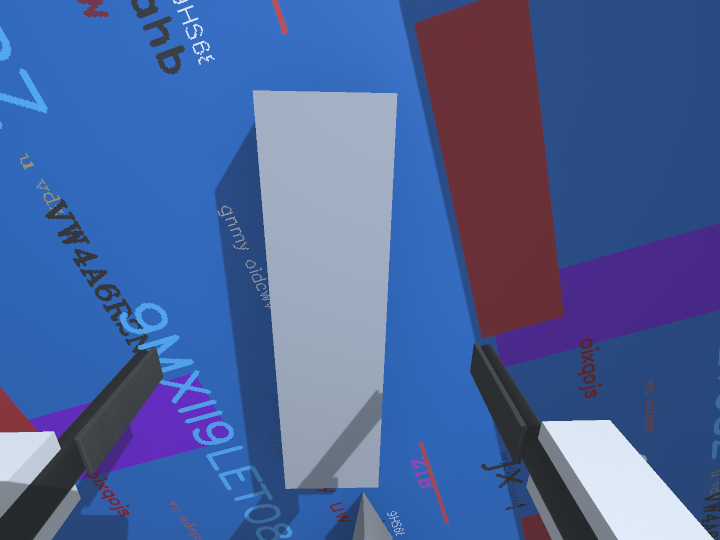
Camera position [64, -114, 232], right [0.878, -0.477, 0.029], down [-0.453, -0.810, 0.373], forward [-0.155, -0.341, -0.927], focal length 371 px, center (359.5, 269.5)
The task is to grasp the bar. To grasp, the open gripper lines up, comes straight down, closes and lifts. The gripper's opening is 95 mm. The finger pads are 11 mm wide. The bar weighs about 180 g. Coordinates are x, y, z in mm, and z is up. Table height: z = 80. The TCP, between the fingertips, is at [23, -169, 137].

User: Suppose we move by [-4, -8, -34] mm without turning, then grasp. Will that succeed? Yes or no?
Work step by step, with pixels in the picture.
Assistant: Open fingertips: [205, 330] and [443, 327]
Their height above the table: 23 mm
Way in: clear.
The fingers overlap it by 4 mm from their tips.
Width at the pads: 43 mm
Once gripped, the pads press on it head-on.
Weight: about 180 g
Center of mass: [331, 316], 1 mm horizontally from the middle of where it's gripped
The pads can hold that.
Answer: Yes

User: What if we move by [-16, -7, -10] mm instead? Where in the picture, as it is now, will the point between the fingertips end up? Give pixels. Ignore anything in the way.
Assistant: [291, 377]

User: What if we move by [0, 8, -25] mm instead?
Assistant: [311, 302]

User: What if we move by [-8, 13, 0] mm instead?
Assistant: [272, 338]

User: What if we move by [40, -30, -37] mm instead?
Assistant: [445, 318]

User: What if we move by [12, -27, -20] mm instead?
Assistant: [386, 366]

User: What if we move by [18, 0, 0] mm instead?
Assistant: [370, 334]
